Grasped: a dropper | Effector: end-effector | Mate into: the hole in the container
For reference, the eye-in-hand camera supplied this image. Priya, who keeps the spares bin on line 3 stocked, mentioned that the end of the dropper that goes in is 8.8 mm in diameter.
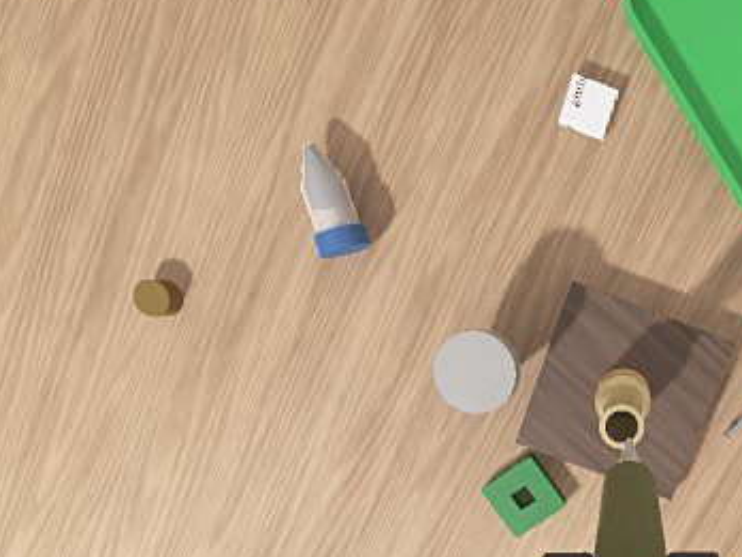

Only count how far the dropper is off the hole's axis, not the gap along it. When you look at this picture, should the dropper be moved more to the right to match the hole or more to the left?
left
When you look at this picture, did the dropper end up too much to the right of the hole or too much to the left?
right
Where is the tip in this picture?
[629, 440]
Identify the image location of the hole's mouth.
[621, 426]
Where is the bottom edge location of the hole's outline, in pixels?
[621, 443]
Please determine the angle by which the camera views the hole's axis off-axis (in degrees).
11°
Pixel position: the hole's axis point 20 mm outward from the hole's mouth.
[621, 437]
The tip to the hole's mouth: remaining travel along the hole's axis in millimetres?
Hard to tell from nearly end-on: probably 17 to 44 mm. A side view would settle it.
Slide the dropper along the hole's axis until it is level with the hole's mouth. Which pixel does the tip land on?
[628, 420]
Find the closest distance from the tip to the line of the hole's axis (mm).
4 mm
